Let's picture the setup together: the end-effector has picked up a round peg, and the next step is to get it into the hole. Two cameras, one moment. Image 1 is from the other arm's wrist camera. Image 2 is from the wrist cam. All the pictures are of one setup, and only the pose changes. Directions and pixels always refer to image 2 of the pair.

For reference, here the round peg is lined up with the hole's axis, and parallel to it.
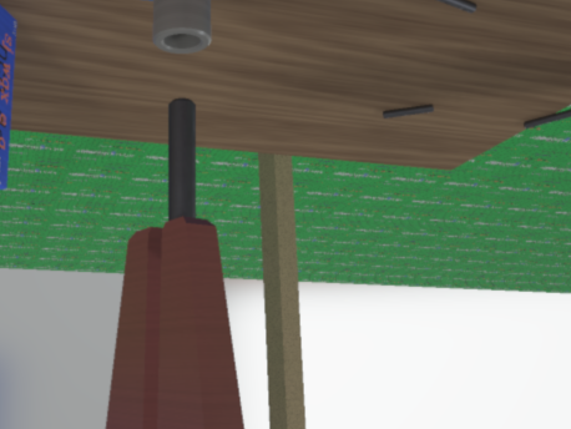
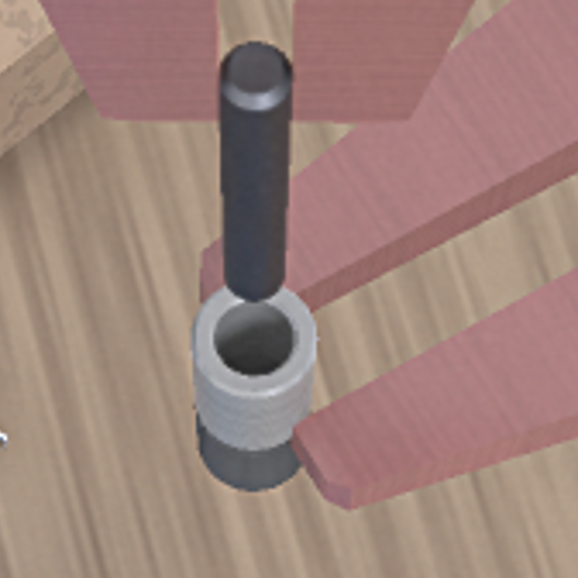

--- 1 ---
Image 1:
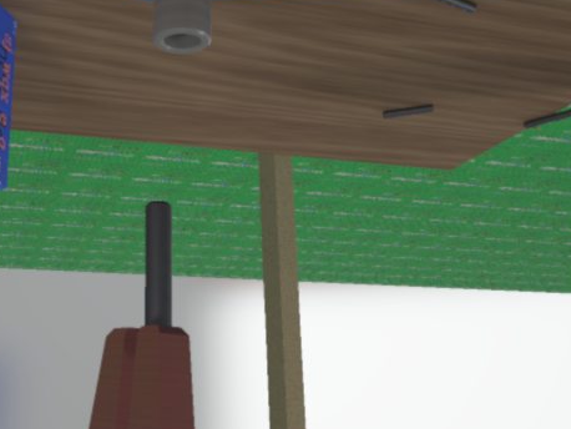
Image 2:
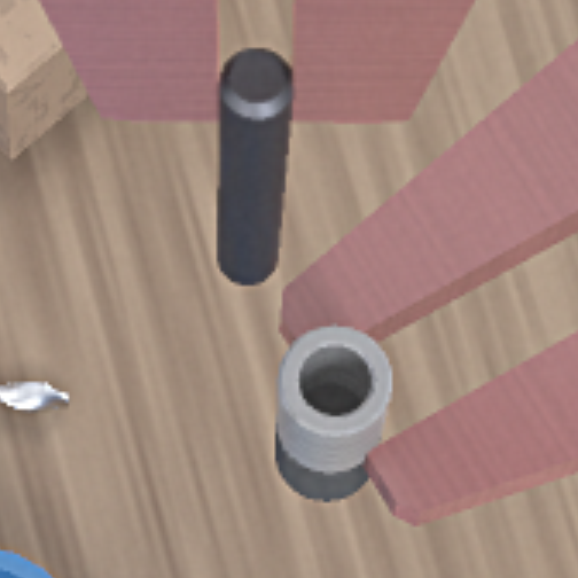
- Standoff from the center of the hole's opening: 27.2 mm

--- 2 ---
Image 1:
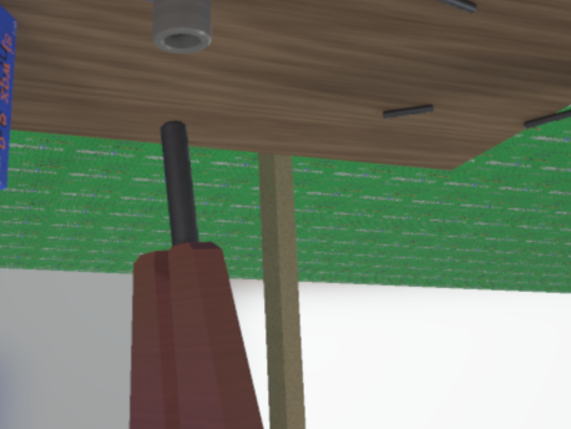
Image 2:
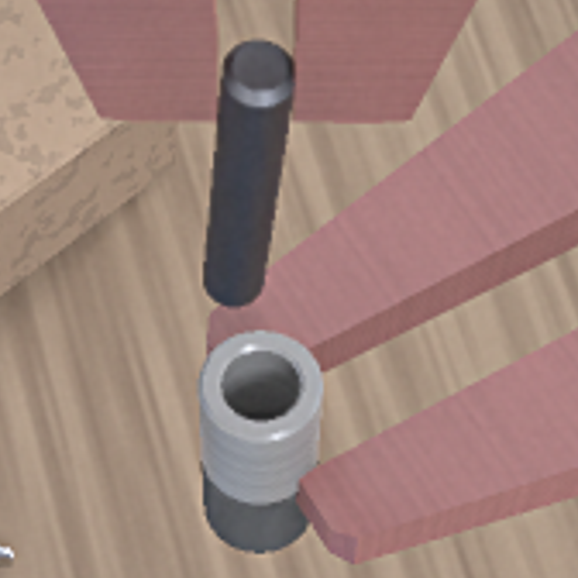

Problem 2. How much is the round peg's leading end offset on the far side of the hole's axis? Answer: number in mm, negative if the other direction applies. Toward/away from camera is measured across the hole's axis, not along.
0.6
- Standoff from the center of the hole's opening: 14.3 mm

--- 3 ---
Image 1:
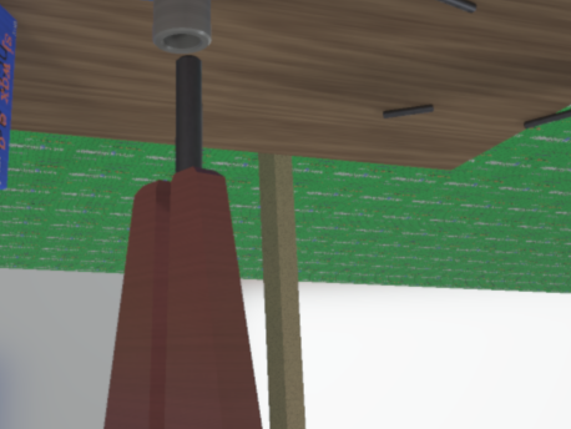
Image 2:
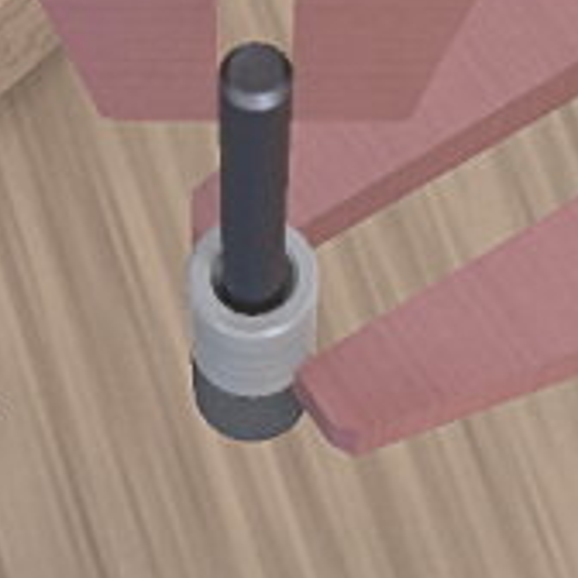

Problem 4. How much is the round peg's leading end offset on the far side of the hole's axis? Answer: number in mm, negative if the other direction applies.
-1.4
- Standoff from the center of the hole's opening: 2.7 mm
